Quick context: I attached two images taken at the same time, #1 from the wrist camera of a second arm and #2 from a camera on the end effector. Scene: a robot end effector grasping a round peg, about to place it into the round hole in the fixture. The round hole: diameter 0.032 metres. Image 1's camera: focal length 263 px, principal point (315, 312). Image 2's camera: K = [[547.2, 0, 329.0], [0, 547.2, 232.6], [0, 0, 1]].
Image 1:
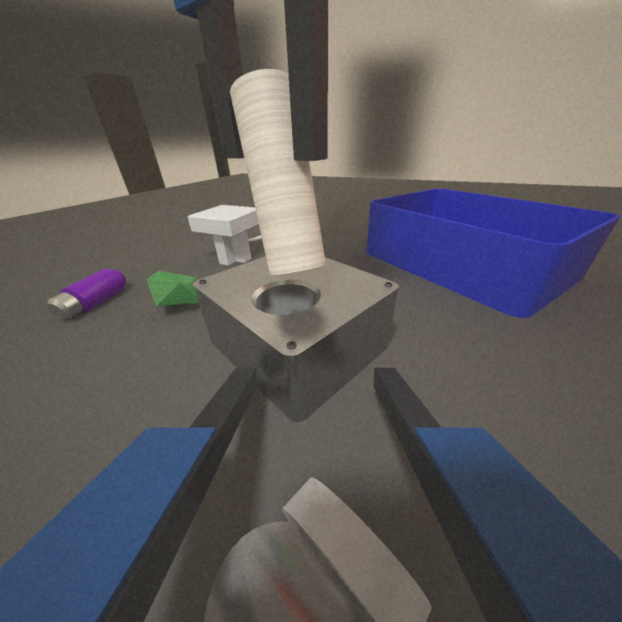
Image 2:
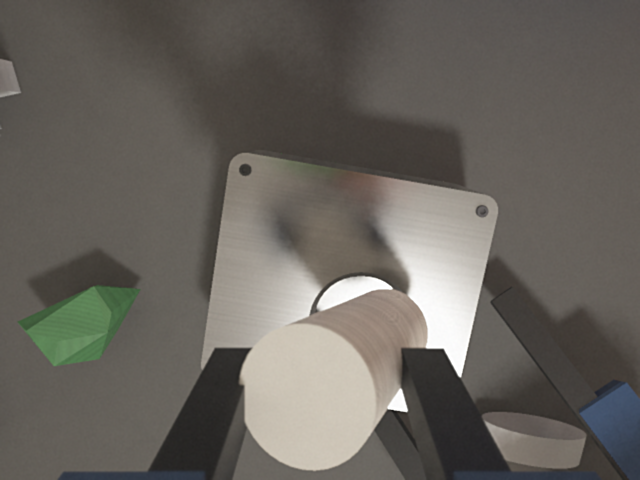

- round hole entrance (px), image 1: (286, 295)
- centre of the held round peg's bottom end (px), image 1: (297, 268)
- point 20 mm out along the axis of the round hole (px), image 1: (282, 259)
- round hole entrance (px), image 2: (360, 323)
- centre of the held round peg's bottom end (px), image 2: (384, 331)
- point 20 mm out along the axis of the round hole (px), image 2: (364, 344)
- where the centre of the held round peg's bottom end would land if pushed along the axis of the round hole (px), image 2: (380, 315)
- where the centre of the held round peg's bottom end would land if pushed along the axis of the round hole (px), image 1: (299, 296)
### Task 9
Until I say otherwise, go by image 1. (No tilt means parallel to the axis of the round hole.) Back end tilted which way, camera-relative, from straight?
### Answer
Away from the camera.
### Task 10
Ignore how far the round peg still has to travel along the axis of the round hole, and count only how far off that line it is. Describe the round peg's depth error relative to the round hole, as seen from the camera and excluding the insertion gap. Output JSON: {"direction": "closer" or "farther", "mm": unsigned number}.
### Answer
{"direction": "closer", "mm": 2.5}
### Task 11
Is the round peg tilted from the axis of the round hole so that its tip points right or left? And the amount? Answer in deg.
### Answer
6 deg right
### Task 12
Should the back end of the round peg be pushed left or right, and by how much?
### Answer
Right, 6°
